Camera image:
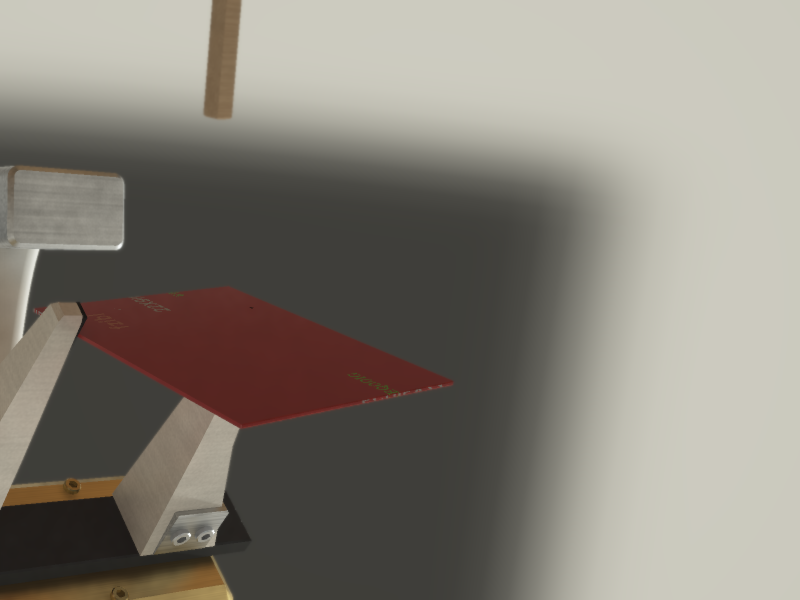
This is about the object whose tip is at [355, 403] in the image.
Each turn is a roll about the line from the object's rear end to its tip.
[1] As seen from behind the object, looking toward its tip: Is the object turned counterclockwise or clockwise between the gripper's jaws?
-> clockwise
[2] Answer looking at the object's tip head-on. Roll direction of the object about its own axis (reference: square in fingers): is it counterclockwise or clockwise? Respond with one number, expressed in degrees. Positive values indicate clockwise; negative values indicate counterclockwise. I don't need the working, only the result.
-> -8
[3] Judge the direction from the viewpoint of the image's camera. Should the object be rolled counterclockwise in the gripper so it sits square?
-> no
